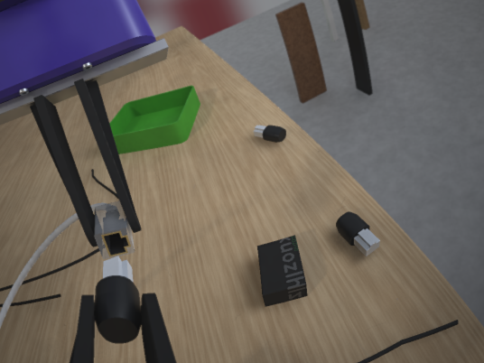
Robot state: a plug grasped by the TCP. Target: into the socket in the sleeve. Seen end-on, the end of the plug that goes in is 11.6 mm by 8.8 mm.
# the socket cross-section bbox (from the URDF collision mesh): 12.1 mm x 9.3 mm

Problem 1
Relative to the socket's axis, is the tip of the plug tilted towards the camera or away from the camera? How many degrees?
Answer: 4.7 degrees away
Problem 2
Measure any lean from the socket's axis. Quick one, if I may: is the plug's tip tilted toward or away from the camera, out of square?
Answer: Away
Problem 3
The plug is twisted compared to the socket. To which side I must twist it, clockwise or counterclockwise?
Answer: Clockwise
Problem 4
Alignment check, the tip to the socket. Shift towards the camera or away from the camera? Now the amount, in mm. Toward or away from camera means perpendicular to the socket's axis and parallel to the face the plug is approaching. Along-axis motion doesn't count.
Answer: 0 mm
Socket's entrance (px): (114, 244)
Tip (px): (117, 267)
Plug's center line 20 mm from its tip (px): (117, 300)
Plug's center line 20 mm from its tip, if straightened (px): (119, 303)
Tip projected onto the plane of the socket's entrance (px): (115, 244)
